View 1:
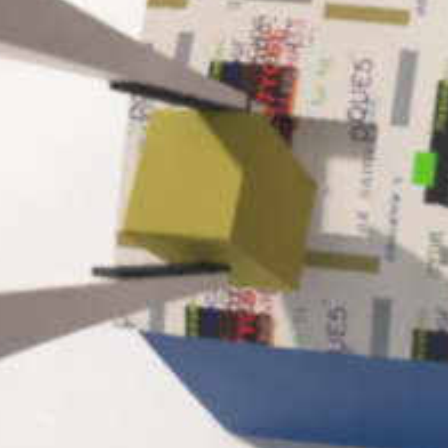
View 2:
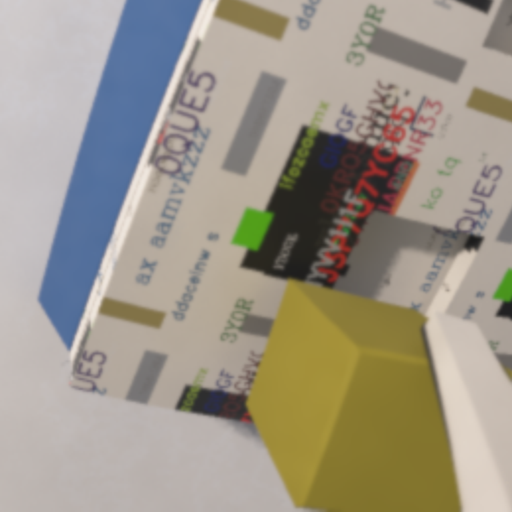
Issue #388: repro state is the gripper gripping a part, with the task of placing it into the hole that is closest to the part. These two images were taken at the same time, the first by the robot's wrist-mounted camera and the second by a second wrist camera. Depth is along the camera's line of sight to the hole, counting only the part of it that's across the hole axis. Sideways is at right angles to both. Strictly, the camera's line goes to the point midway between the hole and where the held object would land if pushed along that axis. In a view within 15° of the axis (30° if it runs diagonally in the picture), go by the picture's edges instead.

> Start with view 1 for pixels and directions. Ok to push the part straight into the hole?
No. Swing the part's rear end 5 degrees right and 19 degrees down in the image, pivoting on its tip. Move the part 11.9 mm right and 12.3 mm up in the image. Then push it straight in.

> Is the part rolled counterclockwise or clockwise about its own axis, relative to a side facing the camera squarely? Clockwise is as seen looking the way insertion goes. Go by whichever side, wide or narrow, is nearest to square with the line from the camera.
Counterclockwise
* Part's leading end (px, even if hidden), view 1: (258, 233)
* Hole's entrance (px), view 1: (318, 174)
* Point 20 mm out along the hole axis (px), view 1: (296, 169)
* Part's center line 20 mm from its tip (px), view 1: (221, 201)
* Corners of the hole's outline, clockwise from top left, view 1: (273, 113), (378, 123), (366, 236), (261, 226)
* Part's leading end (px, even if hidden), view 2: (331, 356)
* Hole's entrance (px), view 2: (401, 281)
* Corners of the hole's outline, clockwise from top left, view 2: (371, 209), (485, 237), (427, 342), (314, 324)
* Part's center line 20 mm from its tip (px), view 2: (370, 400)
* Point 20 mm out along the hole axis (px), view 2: (448, 347)
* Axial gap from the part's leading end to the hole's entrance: 7.2 mm
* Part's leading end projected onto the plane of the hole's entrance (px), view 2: (319, 331)
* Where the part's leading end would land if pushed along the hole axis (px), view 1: (267, 233)
